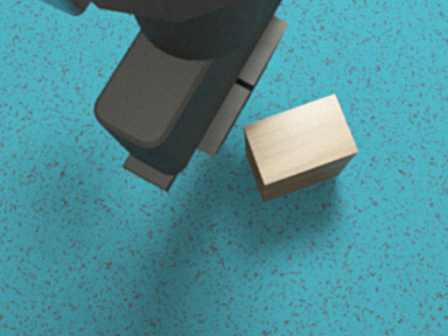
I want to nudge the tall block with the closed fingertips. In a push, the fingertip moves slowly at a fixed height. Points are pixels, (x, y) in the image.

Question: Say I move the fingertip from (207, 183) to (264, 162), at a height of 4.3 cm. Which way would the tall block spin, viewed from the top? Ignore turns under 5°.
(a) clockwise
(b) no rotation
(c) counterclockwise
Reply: b

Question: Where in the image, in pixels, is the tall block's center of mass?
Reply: (295, 153)

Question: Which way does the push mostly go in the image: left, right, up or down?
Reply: right
